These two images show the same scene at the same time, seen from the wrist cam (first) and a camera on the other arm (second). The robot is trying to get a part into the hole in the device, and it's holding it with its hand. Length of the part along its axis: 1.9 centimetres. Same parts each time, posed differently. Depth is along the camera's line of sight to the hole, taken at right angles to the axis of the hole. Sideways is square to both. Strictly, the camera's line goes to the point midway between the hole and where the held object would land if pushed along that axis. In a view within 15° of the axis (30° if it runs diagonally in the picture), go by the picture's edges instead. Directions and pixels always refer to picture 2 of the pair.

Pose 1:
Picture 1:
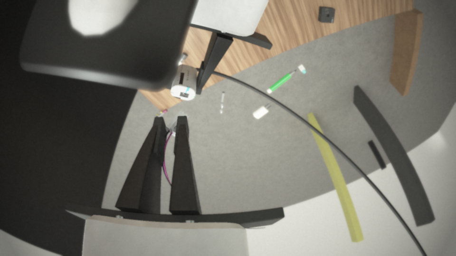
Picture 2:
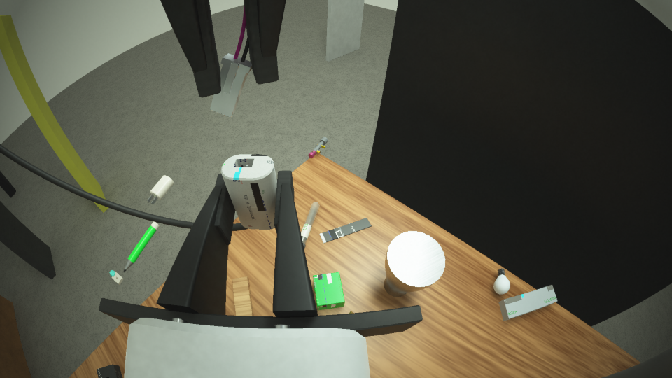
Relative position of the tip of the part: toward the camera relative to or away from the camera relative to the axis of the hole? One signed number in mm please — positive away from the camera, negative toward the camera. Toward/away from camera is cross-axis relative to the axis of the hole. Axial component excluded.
-4.7

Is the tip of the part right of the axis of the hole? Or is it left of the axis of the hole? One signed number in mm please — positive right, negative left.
-3.1

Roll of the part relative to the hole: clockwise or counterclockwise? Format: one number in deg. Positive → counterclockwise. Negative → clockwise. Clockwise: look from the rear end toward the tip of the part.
-1

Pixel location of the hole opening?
(243, 162)

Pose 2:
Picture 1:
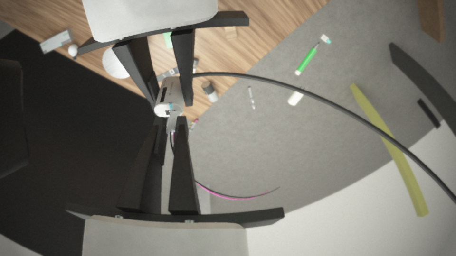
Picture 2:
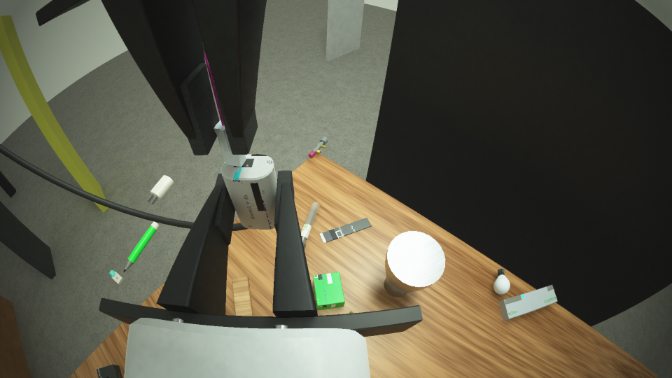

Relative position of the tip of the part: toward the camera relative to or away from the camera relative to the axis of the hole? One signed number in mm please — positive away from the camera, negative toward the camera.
1.7

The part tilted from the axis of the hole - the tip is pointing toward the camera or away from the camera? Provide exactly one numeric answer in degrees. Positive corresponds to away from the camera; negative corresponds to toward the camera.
-1

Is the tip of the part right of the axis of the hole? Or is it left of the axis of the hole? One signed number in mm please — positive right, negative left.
-3.2

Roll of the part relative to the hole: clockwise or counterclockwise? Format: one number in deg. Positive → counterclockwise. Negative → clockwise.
-14

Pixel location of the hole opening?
(243, 162)

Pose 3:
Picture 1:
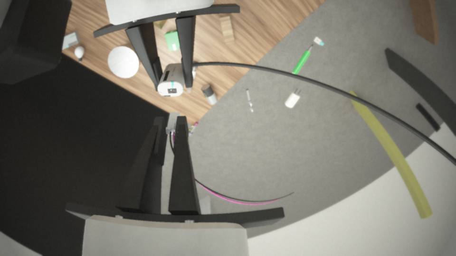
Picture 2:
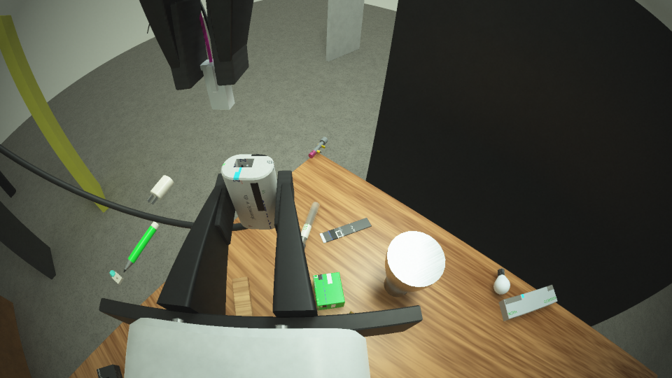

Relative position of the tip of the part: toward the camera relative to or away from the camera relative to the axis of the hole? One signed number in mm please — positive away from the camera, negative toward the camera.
7.4

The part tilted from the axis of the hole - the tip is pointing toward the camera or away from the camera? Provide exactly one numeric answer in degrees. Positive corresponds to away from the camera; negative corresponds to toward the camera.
0

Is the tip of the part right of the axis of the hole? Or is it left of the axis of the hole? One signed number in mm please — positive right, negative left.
-2.5

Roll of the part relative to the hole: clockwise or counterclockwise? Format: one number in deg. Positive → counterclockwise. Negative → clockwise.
-8

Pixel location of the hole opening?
(243, 162)

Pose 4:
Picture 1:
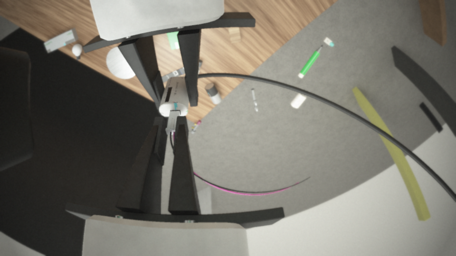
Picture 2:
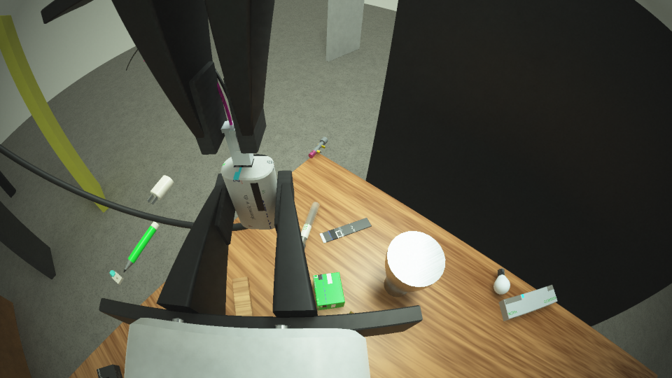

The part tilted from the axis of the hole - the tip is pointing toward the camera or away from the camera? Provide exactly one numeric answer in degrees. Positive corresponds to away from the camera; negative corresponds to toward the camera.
-1

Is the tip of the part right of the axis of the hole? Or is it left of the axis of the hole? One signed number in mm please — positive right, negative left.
0.2

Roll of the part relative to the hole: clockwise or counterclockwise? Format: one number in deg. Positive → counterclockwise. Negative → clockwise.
0

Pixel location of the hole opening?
(243, 162)

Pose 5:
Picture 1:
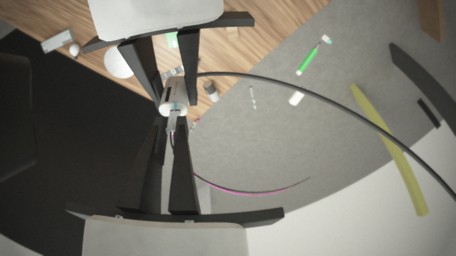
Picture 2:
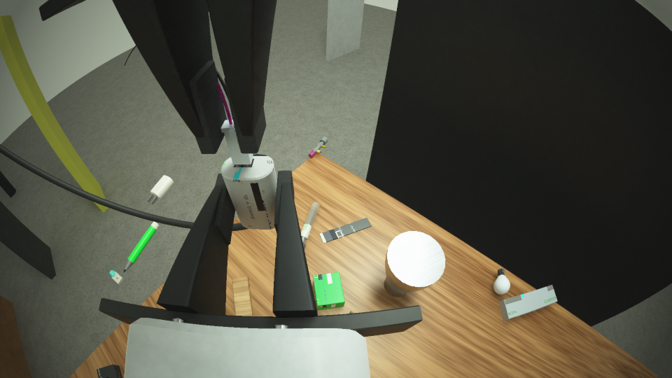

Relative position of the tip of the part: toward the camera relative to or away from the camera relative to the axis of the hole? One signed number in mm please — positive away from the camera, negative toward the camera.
0.0

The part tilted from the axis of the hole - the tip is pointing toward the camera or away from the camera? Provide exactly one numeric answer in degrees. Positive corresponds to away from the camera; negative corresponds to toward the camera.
0

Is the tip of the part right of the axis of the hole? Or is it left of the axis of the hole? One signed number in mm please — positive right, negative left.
0.0

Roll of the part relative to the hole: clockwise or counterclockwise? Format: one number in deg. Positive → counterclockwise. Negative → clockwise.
0

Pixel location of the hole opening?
(243, 162)

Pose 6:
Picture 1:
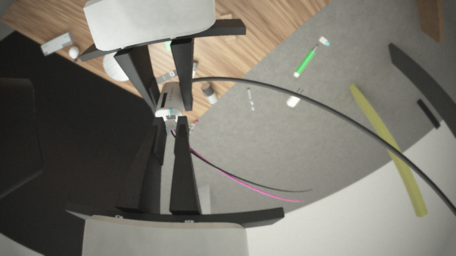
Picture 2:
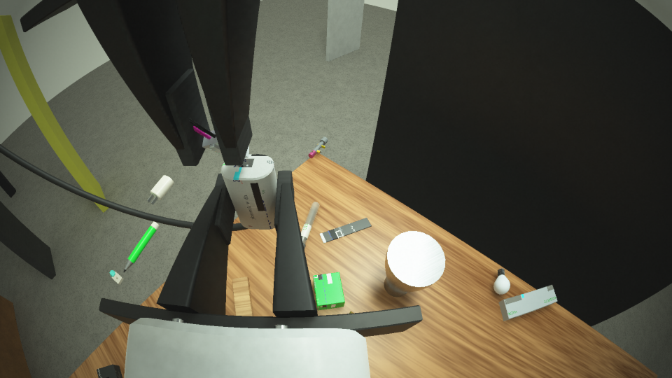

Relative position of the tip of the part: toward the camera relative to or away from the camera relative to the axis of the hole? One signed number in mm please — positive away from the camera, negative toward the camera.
0.0

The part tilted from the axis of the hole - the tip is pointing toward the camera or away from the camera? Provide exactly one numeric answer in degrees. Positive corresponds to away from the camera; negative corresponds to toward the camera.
21

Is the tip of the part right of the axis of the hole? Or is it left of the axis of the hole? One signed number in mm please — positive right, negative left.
0.0

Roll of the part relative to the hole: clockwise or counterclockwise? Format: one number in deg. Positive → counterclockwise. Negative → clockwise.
0

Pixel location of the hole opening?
(243, 162)
